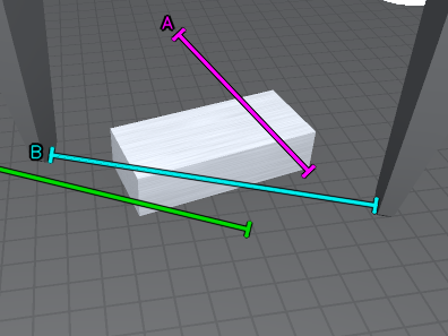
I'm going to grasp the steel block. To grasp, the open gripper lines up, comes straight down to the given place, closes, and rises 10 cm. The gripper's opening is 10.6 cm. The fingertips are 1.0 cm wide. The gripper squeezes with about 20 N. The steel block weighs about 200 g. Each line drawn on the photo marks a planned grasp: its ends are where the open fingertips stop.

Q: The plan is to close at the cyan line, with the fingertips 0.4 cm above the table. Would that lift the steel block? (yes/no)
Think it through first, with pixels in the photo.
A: Open fingertips: (51, 154) and (375, 205)
Way in: clear.
The fingers overlap it by 1.2 cm from their tips.
Width at the pads: 4.5 cm
Once gripped, the pads press on it about 15° from head-on.
Weight: about 200 g
Center of mass: (211, 148), 1.5 cm horizontally from the middle of where it's gripped
The pads can hold that.
Answer: yes
